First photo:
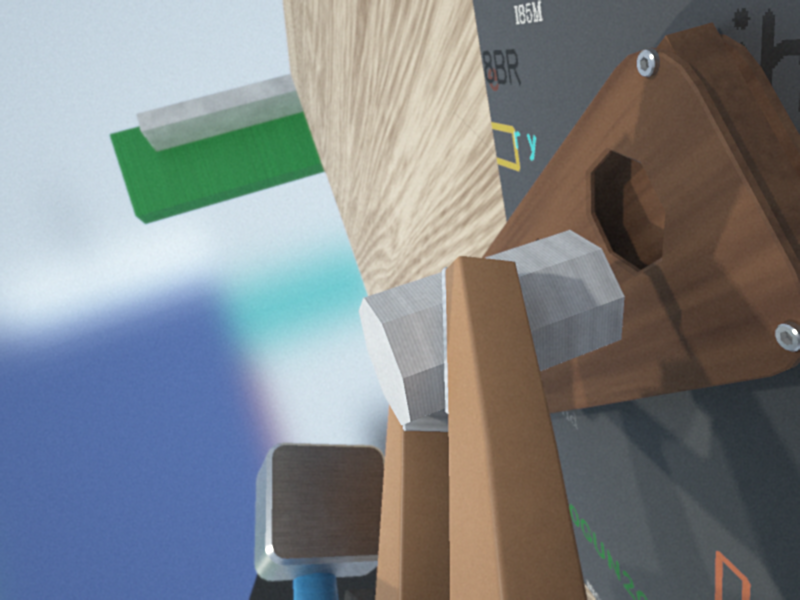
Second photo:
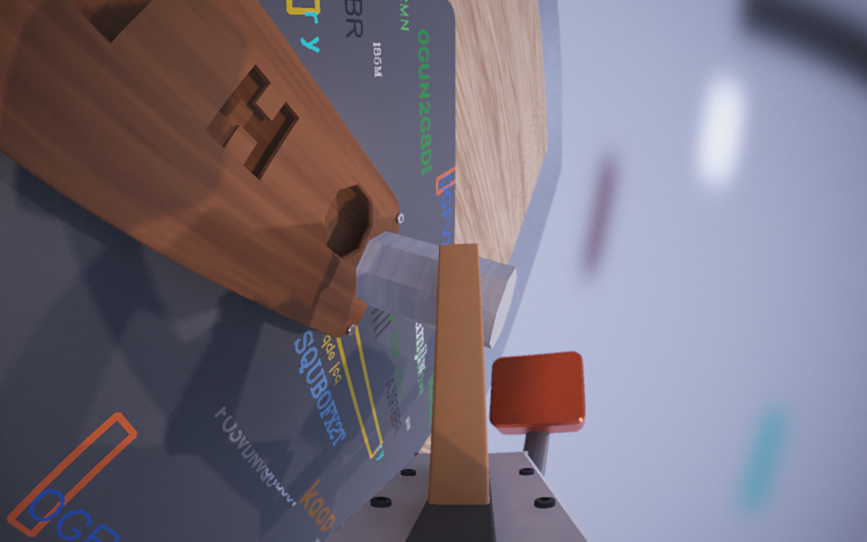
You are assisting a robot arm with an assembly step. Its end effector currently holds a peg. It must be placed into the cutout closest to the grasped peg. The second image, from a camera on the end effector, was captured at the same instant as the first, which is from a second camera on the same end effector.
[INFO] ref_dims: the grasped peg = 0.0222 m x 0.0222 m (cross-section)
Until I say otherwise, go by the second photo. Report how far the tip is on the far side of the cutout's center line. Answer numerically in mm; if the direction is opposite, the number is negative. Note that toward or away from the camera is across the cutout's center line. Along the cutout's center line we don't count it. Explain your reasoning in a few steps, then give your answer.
The second photo: tip at [376, 268], cutout at [351, 221]
The first photo: tip at [583, 290], cutout at [621, 213]
Let g be the gap along the axis, d the offset away from the second photo's camera, and s the offset downward in the second photo
s ≈ 12.7 mm
In the second photo it looks 10.9 mm out along the axis: 0.79 g + 0.61 d - 0.04 s = 10.9
In the first photo it looks 10.6 mm out along the axis: 0.85 g - 0.45 d - 0.27 s = 10.6
Solving: g = 15.7 mm, d = -1.6 mm
Answer: -1.6
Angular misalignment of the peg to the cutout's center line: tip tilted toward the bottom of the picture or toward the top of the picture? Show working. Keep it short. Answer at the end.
Tip at [376, 268]
30 mm back along its center line: [466, 297]
If it were straight, that would be at [465, 293]
The difference has a component of 3.5 px toward the bottom of the picture
At about 3.54 px/mm, that's 3.5 / 3.54 = 1.0 mm
Its tail end leans asin(1.0 / 30) = 2° that way, so its tip points toward the top of the picture
Answer: up
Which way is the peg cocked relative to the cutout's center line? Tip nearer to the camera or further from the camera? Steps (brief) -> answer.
Tip at [376, 268]
30 mm back along its center line: [466, 297]
If it were straight, that would be at [465, 293]
The difference has a component of 2.1 px further from the camera
At about 1.08 px/mm, that's 2.1 / 1.08 = 1.9 mm
Its tail end leans asin(1.9 / 30) = 4° that way, so its tip points nearer to the camera
Answer: nearer
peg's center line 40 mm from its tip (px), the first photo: [390, 360]
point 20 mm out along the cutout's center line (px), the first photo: [533, 242]
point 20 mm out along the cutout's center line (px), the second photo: [400, 232]
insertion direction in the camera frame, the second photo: [-0.89, -0.24, 0.39]
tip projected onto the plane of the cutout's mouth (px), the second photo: [338, 257]
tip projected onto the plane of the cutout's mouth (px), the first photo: [654, 265]
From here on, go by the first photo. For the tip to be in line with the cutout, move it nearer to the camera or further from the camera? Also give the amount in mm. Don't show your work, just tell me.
further, 4.5 mm
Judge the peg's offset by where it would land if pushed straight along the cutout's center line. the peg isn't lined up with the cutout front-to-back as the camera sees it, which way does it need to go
back, away from the camera
